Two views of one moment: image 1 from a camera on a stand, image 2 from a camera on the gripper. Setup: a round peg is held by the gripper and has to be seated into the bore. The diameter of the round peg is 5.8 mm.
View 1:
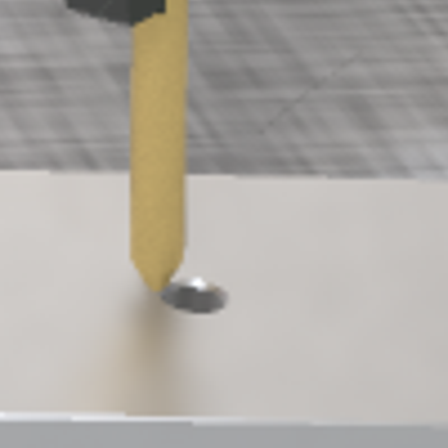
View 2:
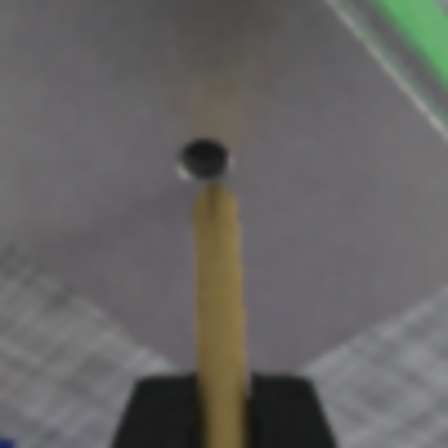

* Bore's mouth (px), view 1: [194, 296]
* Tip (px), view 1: [156, 286]
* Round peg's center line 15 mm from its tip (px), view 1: [158, 156]
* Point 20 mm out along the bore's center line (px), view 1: [215, 125]
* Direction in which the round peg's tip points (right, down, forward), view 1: [0.03, 0.88, 0.47]
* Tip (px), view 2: [214, 187]
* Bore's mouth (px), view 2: [204, 161]
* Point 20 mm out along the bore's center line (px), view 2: [202, 266]
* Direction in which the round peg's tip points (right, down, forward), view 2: [-0.03, -0.81, 0.59]
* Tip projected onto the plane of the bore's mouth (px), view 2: [214, 186]
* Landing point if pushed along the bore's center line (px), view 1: [156, 288]
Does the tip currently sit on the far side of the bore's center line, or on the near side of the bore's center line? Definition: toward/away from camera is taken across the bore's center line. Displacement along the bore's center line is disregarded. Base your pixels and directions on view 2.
Far side
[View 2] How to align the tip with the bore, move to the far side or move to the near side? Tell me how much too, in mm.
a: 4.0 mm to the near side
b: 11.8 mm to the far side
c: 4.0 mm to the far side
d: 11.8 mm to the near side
a
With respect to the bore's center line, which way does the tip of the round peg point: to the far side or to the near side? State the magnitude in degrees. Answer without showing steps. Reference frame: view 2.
5.2° to the near side
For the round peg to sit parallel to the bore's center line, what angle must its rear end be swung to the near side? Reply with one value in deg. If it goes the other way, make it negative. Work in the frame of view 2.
5.2
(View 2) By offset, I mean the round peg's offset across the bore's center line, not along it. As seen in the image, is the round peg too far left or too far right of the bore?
Too far right
